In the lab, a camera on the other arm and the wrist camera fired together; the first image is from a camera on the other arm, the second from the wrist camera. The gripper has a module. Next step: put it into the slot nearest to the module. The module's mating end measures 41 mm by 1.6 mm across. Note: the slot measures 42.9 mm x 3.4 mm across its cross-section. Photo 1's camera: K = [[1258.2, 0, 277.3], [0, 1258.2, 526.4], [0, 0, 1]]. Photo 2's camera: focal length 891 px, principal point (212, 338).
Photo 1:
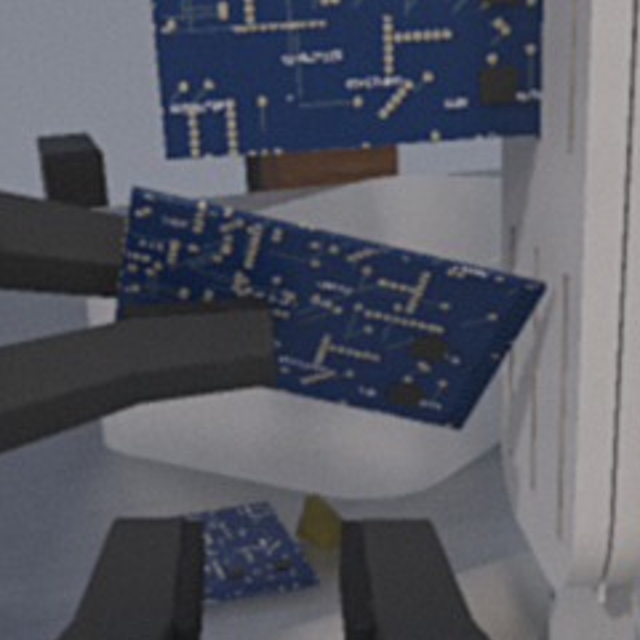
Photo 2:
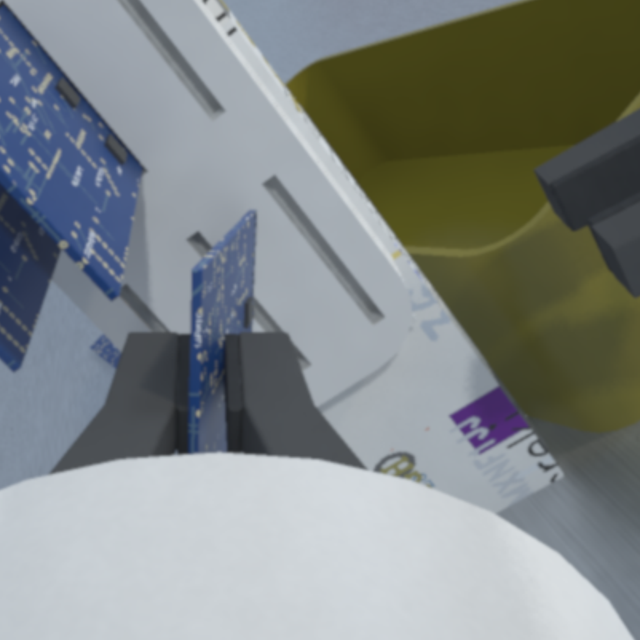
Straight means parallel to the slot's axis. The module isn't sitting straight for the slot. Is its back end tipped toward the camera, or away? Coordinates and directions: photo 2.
Toward
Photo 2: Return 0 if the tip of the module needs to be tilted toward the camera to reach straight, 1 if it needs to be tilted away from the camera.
0
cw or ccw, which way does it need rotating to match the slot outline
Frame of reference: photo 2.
ccw
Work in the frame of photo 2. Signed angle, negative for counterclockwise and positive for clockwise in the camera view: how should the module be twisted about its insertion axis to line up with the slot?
-38.4°
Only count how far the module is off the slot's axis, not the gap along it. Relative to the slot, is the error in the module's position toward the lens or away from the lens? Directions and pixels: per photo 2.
Toward the lens
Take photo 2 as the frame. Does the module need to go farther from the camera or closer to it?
Farther from the camera, by 3.2 mm.
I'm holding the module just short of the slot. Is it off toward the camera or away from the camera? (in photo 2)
It's off toward the camera.
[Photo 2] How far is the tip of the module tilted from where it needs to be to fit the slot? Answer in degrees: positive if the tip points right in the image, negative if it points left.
+8.7°
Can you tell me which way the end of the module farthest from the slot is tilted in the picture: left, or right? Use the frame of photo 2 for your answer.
Left
